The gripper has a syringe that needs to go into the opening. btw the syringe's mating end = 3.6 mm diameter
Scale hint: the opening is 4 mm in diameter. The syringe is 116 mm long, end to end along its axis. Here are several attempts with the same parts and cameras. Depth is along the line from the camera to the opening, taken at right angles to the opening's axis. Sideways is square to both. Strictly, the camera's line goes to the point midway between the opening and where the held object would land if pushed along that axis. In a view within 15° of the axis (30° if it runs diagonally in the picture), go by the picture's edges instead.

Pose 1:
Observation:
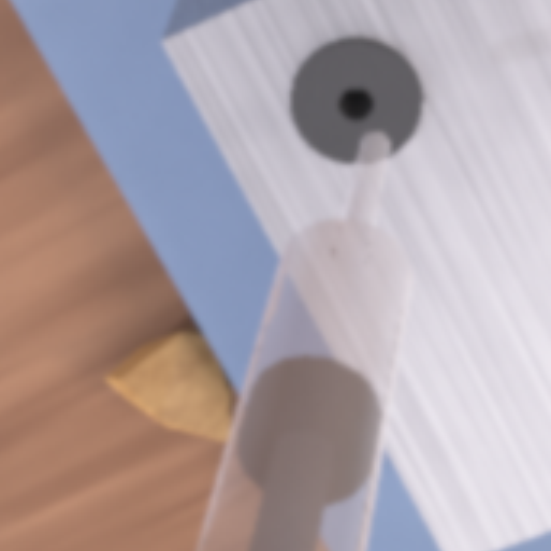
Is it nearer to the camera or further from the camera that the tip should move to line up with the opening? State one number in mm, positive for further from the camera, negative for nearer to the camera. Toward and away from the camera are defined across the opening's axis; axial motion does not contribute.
1
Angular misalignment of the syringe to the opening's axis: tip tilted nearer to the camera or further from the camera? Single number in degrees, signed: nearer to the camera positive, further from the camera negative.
7
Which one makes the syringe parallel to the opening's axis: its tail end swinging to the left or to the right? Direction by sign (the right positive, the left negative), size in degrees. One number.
5
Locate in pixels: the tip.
(376, 143)

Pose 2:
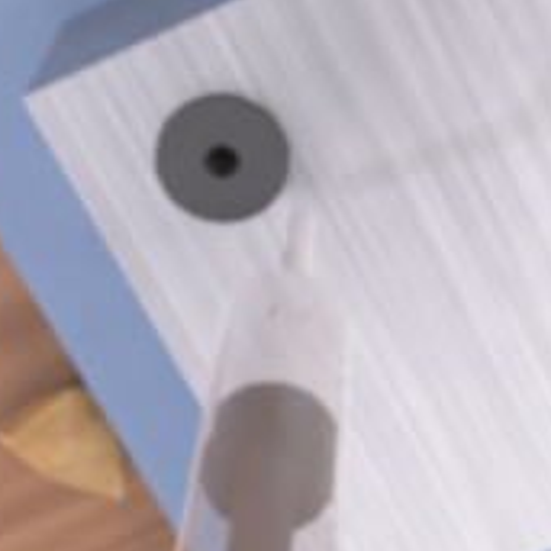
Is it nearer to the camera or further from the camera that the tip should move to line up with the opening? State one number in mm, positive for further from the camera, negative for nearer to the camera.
-3
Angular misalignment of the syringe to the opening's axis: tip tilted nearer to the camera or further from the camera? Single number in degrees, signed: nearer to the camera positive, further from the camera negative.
0
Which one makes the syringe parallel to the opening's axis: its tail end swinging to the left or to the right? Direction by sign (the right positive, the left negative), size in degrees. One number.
0
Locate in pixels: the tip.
(301, 220)

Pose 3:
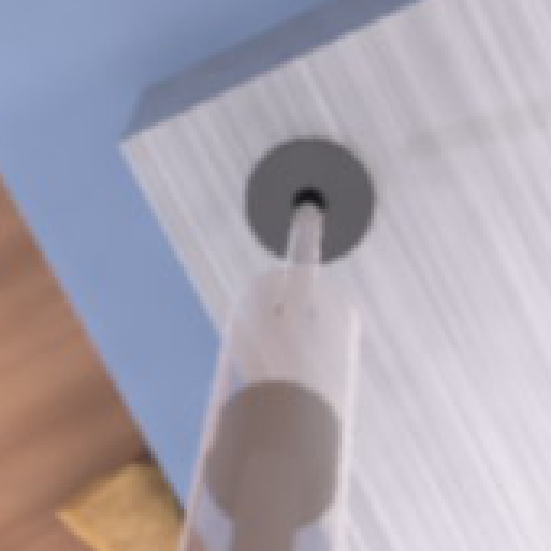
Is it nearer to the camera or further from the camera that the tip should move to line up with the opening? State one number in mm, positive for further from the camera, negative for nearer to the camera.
2
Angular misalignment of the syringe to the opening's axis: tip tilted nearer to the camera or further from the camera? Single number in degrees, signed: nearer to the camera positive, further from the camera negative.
7
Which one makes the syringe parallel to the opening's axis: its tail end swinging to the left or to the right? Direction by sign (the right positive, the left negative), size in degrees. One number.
2
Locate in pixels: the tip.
(308, 216)

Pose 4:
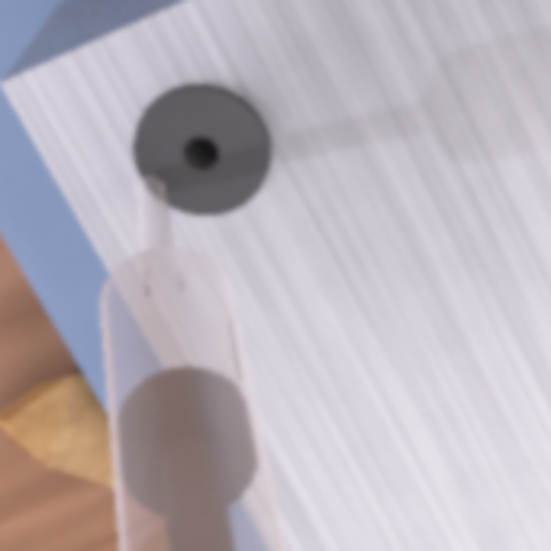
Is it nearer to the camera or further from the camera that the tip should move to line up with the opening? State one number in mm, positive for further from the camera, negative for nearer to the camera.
-6
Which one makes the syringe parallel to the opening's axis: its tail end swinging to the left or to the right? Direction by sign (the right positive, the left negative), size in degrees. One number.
-14
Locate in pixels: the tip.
(150, 187)

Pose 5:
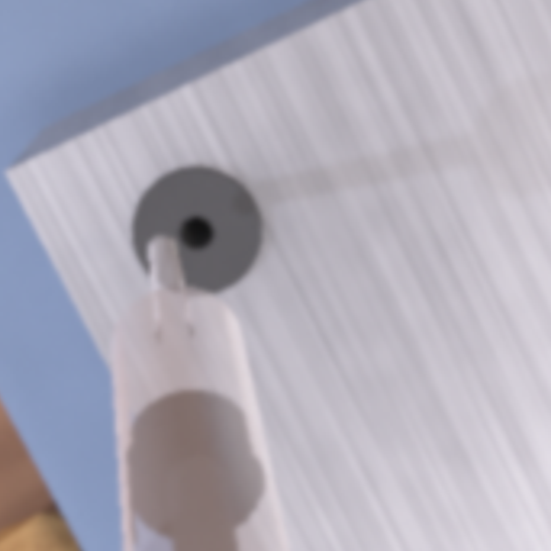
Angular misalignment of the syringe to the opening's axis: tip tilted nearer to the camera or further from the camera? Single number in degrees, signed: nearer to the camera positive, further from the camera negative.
4
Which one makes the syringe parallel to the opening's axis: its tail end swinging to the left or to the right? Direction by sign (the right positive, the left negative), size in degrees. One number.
-11
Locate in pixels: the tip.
(162, 248)

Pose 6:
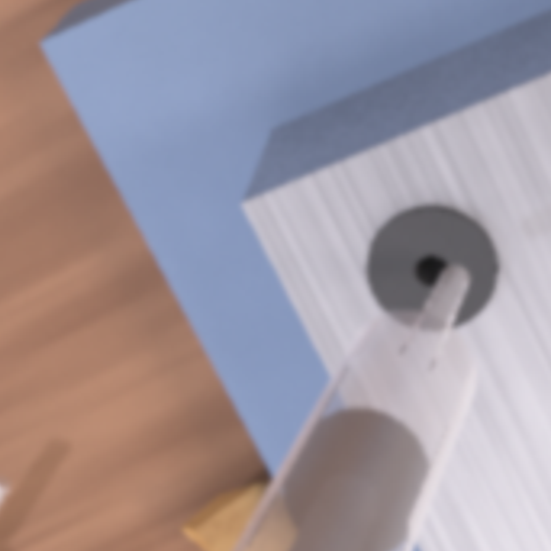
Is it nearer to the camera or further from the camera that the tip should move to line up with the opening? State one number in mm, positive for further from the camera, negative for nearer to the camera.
2
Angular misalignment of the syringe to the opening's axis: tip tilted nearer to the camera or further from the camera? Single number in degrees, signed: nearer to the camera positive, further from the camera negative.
-1
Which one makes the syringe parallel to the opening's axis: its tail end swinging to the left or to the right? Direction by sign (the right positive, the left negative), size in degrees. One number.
8
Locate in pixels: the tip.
(456, 277)
